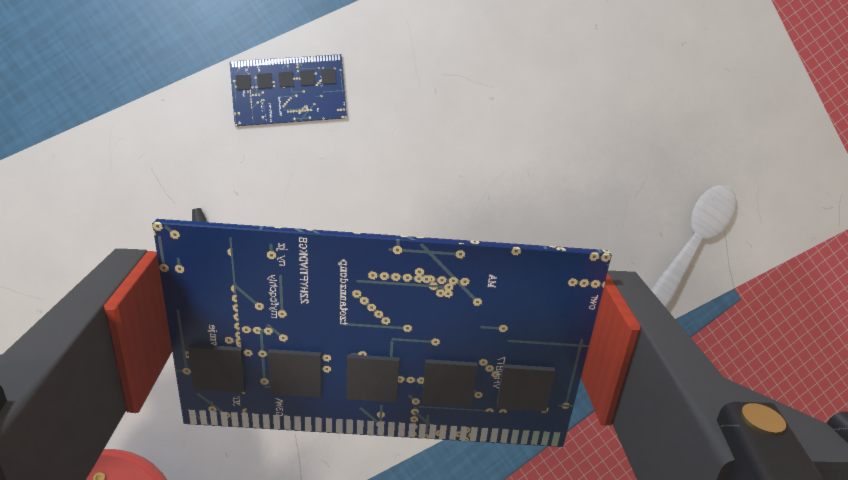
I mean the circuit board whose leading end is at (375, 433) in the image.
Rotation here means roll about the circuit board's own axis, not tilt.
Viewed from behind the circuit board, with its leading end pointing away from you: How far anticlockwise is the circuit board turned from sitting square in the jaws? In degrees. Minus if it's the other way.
-3

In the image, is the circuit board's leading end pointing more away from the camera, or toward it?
Away

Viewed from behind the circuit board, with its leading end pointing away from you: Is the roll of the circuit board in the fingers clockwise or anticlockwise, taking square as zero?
Clockwise

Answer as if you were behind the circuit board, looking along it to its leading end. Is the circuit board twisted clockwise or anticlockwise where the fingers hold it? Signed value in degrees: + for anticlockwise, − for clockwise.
-3
